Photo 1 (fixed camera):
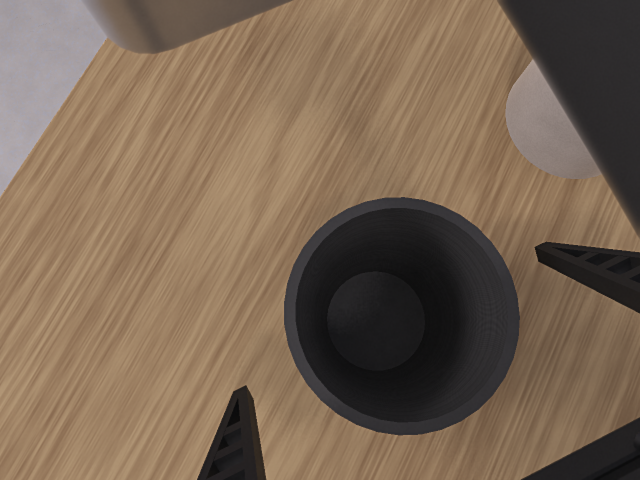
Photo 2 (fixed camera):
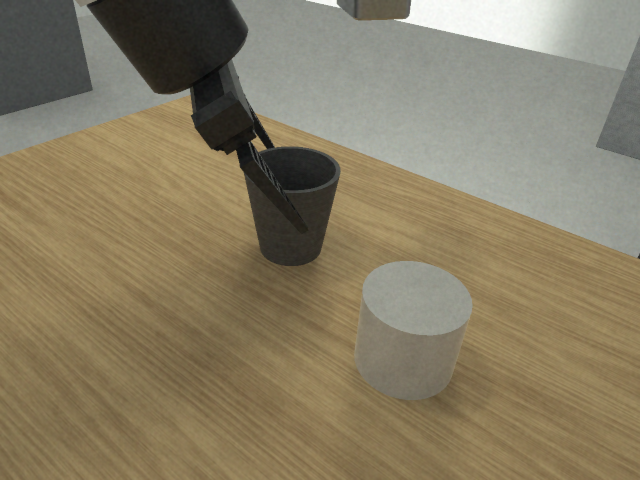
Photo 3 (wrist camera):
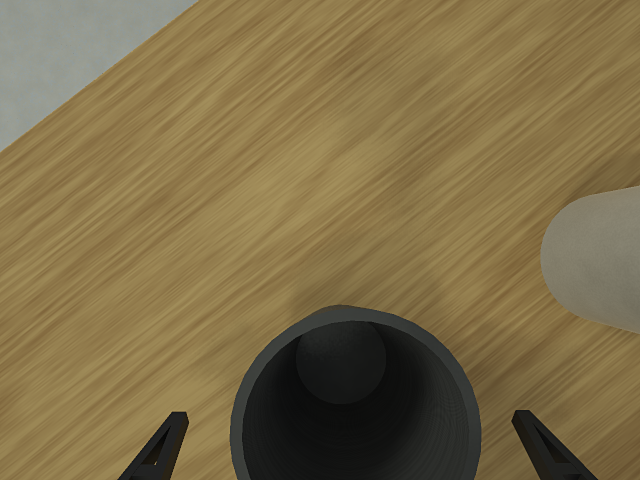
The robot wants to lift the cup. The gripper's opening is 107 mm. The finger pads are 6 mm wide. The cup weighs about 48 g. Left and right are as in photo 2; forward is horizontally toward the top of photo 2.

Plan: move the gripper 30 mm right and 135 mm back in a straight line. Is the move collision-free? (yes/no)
no
